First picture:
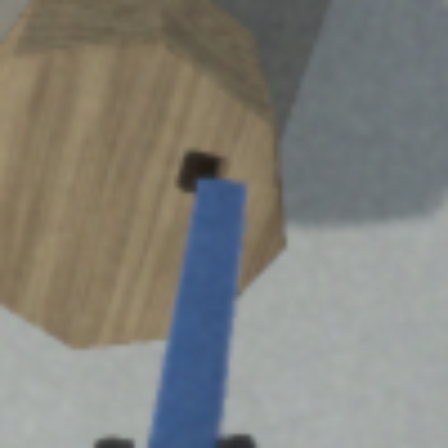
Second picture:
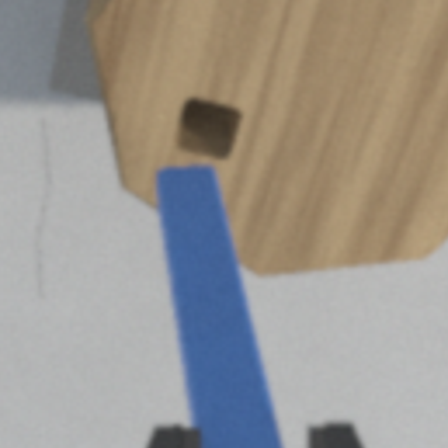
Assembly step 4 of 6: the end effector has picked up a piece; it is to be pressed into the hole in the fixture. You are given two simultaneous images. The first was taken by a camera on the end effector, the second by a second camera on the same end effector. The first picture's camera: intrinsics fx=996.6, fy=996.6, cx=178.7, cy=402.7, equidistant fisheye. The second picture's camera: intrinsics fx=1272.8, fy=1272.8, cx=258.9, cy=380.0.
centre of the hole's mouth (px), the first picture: (202, 174)
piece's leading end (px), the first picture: (221, 200)
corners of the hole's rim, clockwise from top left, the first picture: (186, 147), (232, 159), (218, 200), (173, 189)
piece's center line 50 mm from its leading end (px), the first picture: (194, 377)
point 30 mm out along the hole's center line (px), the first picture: (208, 249)
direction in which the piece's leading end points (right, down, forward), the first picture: [0.11, -0.65, 0.75]
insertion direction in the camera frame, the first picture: [-0.01, -0.62, 0.79]
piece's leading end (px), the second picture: (187, 193)
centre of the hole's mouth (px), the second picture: (207, 129)
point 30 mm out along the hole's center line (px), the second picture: (203, 232)
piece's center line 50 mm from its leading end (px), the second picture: (227, 396)
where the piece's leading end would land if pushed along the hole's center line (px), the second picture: (190, 141)
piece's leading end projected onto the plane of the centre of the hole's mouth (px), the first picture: (217, 164)
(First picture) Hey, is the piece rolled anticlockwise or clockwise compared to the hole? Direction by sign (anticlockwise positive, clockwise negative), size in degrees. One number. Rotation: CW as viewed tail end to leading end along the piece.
+16
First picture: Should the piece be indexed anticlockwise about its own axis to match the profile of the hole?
no
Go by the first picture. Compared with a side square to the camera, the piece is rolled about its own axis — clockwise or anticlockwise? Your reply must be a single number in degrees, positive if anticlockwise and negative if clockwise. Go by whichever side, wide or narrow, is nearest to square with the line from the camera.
+7
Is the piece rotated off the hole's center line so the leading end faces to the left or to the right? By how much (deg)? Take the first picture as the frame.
right, 7 deg
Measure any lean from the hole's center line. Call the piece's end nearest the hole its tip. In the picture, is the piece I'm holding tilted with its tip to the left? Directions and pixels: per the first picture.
No
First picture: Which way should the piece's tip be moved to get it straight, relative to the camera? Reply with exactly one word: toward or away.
away
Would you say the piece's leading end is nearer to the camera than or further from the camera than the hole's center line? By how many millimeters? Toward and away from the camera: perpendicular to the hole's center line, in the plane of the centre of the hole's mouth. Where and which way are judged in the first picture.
nearer, 1.8 mm
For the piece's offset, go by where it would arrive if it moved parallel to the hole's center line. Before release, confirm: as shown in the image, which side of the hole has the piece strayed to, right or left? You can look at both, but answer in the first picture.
Right
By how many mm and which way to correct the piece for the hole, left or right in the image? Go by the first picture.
3.0 mm left
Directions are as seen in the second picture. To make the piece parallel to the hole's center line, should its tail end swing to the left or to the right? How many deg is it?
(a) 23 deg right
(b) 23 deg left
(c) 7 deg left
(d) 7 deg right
c
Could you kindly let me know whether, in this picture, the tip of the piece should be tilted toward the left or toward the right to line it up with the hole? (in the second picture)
The tip should be tilted toward the right.
